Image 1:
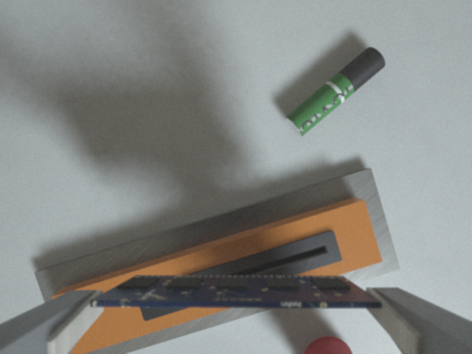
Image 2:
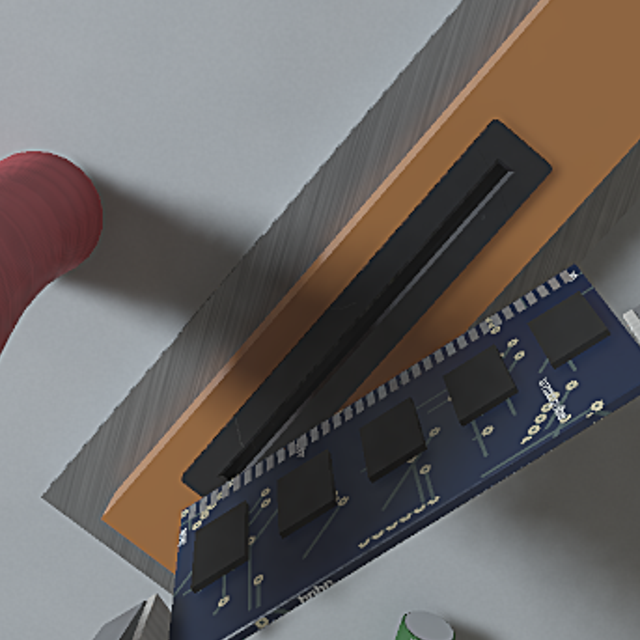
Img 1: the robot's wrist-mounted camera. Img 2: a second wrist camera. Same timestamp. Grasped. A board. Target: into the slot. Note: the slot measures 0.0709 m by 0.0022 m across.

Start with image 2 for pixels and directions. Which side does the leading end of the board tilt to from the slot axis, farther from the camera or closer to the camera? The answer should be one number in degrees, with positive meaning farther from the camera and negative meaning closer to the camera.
-6
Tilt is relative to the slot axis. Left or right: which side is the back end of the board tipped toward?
Right
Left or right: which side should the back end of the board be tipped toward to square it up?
Left
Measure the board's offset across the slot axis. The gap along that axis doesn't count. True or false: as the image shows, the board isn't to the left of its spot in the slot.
True
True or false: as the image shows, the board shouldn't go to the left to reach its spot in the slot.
False
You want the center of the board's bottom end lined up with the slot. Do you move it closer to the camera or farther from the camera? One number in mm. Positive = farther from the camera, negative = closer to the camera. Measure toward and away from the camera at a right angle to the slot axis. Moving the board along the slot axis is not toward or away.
-4
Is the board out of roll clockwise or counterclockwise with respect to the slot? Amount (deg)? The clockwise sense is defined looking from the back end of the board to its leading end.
clockwise, 17°
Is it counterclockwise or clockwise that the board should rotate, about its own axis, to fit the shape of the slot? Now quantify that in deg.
counterclockwise, 17°
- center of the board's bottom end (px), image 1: x=238, y=277
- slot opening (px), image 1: x=238, y=276
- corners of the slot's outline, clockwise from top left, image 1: x=152, y=299, x=322, y=247, x=324, y=252, x=154, y=304
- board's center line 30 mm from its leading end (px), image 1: x=234, y=299
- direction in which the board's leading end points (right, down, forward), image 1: [0.04, 0.10, 0.99]
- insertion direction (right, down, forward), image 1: [-0.01, -0.06, 1.00]
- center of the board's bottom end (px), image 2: x=378, y=392
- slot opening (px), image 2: x=361, y=328
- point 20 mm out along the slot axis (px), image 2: x=356, y=371
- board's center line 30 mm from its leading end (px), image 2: x=404, y=505
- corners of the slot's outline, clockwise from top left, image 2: x=495, y=166, x=505, y=175, x=234, y=481, x=224, y=473
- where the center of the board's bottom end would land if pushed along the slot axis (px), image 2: x=379, y=354
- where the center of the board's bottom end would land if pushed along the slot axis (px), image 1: x=237, y=262
